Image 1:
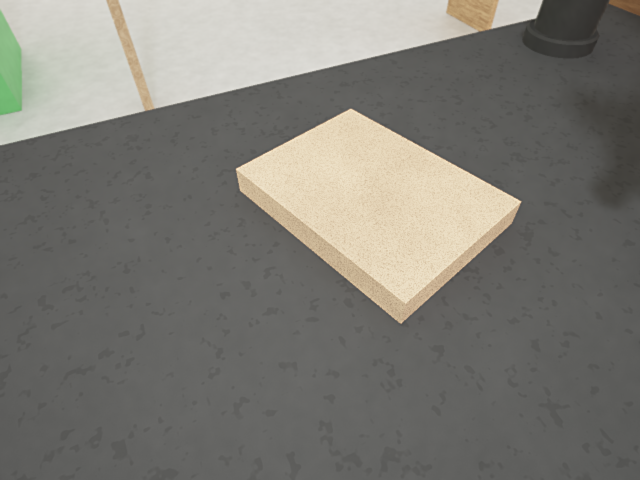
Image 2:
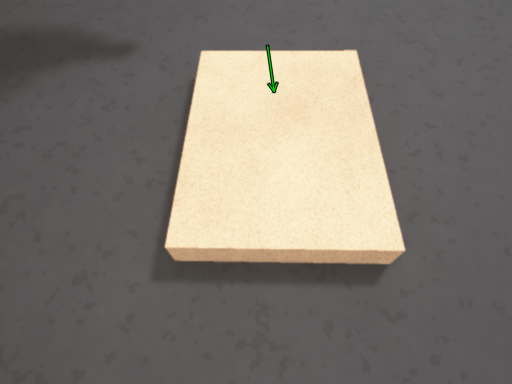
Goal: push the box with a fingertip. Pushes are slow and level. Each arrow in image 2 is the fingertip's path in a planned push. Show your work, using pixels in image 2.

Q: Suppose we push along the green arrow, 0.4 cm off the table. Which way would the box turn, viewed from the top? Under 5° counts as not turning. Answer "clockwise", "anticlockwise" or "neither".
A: Center of mass: [279, 139]
Path: [267, 46] to [274, 91]
Looking along the push, its line passes 0.2 cm left of the center of mass.
That leaves almost no lever to turn it.
Answer: neither
